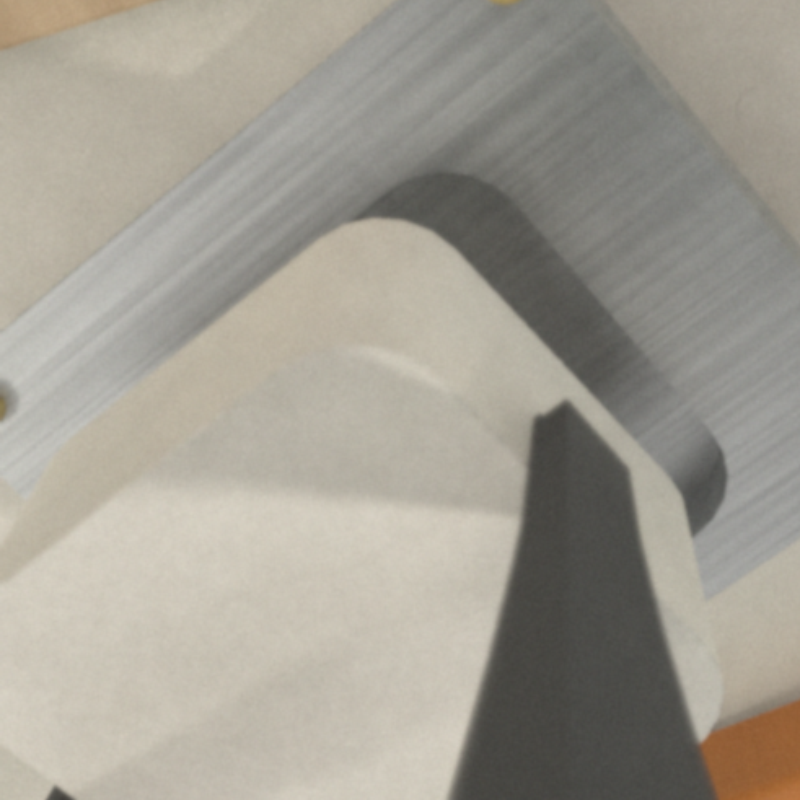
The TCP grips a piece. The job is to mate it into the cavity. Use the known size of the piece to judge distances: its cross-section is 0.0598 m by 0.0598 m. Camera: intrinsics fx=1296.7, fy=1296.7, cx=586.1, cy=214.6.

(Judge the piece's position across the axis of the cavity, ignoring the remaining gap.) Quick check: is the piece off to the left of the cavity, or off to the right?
It's off to the left.
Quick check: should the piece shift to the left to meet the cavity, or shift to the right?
It should shift to the right.
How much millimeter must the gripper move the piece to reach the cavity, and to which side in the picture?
5.2 mm to the right
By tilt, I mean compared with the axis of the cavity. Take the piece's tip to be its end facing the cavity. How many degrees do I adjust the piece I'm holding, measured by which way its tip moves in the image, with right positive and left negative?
6°
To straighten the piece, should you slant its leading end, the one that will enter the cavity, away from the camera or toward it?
away
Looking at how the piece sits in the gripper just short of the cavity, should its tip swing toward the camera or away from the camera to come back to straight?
Its tip should swing 3° away from the camera.
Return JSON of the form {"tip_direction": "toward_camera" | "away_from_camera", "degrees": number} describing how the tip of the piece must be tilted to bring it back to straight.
{"tip_direction": "away_from_camera", "degrees": 3}
